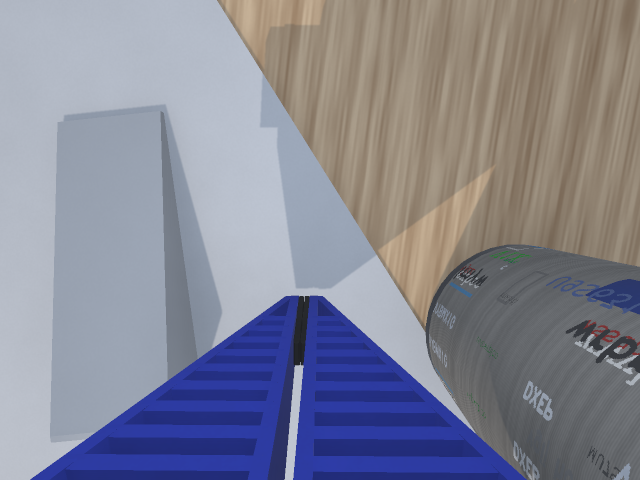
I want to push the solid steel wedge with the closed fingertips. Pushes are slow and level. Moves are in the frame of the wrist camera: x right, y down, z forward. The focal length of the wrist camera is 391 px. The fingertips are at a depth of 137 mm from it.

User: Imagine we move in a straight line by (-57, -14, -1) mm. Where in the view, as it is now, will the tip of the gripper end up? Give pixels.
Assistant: (139, 266)

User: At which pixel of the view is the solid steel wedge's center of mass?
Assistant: (125, 302)

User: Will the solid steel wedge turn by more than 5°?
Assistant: Yes

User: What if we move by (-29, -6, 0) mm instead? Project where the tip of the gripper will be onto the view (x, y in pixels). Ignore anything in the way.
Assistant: (222, 288)
